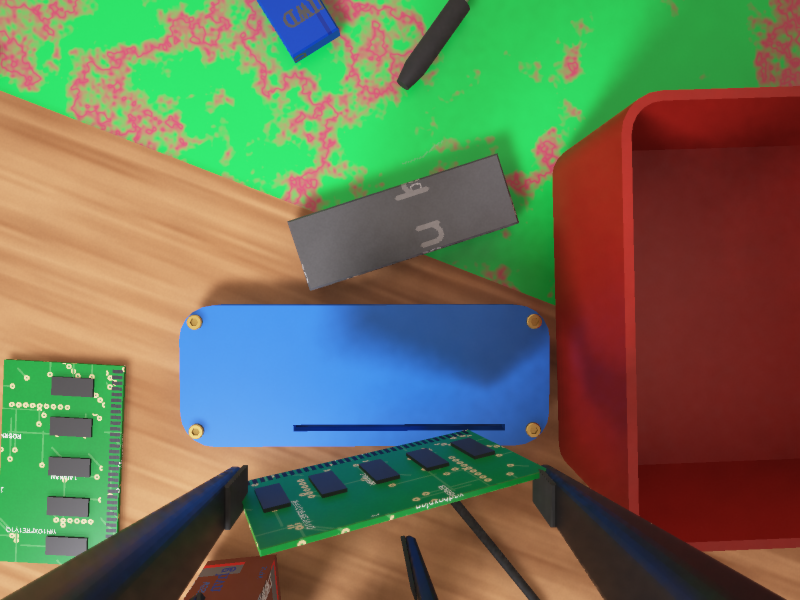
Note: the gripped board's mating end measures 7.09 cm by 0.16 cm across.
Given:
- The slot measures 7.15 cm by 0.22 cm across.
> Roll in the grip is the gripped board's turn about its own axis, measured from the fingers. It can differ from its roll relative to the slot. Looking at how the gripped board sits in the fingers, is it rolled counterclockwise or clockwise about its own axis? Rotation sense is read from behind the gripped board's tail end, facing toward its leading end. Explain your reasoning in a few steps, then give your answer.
Across its leading end, its midline runs from [240, 484] to [463, 432]
Square in the fingers, that would run from [240, 471] to [464, 444]
So it's rolled about 6° counterclockwise
=> Counterclockwise

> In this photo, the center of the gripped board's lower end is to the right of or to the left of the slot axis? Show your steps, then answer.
Leading end at [360, 456], slot at [399, 427]
Gap along the axis ≈ 28.2 mm
Pushed straight in, it lands at [364, 431]
Its miss has a component of 34.4 px left
Scale that way ≈ 2.96 px/mm
Offset = 34.4 / 2.96 = 11.6 mm
=> Left

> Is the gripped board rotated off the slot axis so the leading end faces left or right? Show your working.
Leading end at [360, 456]
30 mm back along its center line: [399, 491]
If it were straight, that would be at [354, 495]
The difference has a component of 45.3 px right
At about 4.15 px/mm, that's 45.3 / 4.15 = 10.9 mm
Its tail end leans asin(10.9 / 30) = 21° that way, so its leading end points left
=> Left

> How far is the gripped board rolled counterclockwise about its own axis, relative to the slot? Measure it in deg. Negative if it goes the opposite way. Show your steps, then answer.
Across its leading end, its midline runs from [240, 484] to [463, 432]
Matched to the slot, that would run from [240, 471] to [464, 444]
So it's rolled about 6° counterclockwise
=> 6

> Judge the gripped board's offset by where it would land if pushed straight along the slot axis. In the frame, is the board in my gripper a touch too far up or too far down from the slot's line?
down
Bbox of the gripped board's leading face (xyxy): [240, 430, 464, 487]
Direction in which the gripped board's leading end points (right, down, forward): [-0.38, -0.04, 0.92]
